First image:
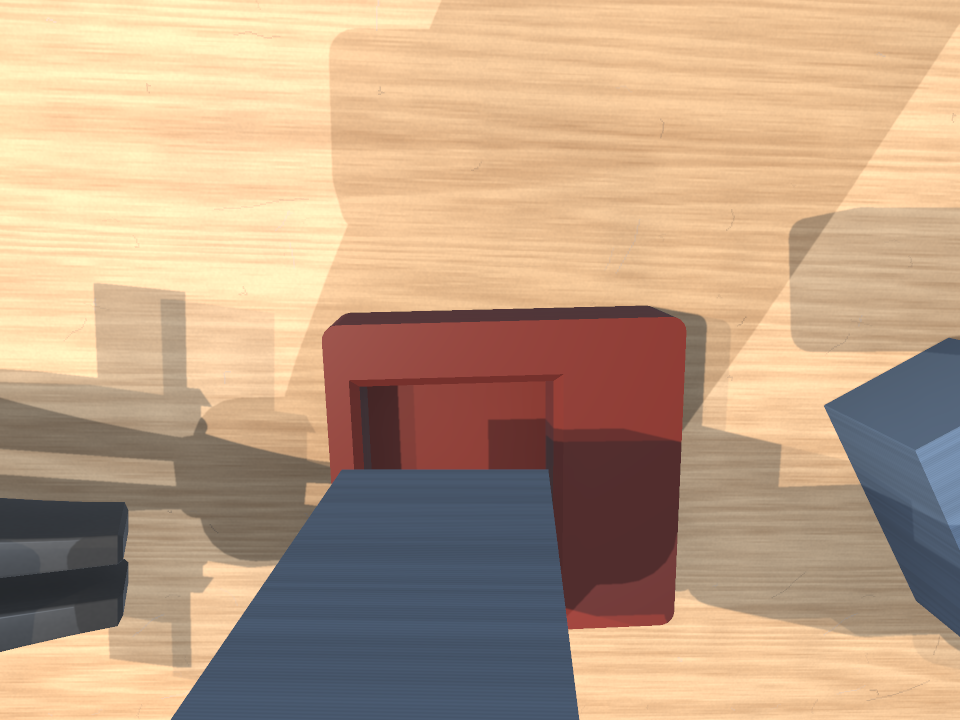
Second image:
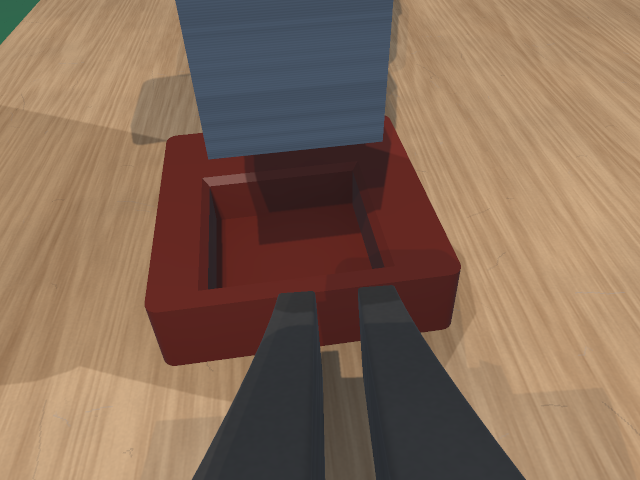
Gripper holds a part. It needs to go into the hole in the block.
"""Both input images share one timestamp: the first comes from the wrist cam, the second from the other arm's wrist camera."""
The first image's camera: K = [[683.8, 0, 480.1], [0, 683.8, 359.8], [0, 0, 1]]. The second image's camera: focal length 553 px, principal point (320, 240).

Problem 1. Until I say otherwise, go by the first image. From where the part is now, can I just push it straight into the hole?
No. Tilt the part's back end 6 degrees right, pivoting on its tip. Shift the part 2.8 mm right. Then push it straight in.
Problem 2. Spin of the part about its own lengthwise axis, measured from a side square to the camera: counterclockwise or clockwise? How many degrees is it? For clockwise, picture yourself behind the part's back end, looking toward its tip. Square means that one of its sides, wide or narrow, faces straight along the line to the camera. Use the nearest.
counterclockwise, 12 degrees
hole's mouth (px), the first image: (459, 478)
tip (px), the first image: (447, 563)
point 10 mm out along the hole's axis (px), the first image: (460, 495)
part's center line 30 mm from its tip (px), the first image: (425, 672)
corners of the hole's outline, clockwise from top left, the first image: (358, 388), (554, 383), (554, 562), (368, 569)
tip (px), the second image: (287, 103)
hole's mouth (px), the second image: (288, 217)
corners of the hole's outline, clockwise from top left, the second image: (208, 180), (352, 165), (385, 261), (206, 283)
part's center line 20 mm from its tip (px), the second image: (281, 17)
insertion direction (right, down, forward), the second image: [0.04, 0.75, 0.65]
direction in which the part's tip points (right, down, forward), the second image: [0.02, 0.69, 0.72]
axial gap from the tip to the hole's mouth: 35.2 mm
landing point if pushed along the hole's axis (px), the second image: (297, 222)
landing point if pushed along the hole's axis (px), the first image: (447, 488)
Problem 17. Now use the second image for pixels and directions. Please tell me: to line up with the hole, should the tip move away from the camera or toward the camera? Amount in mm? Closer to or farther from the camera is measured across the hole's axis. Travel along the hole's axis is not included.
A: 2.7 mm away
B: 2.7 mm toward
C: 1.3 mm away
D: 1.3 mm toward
A
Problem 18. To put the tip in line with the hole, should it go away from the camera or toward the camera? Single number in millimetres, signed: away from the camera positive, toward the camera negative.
2.7
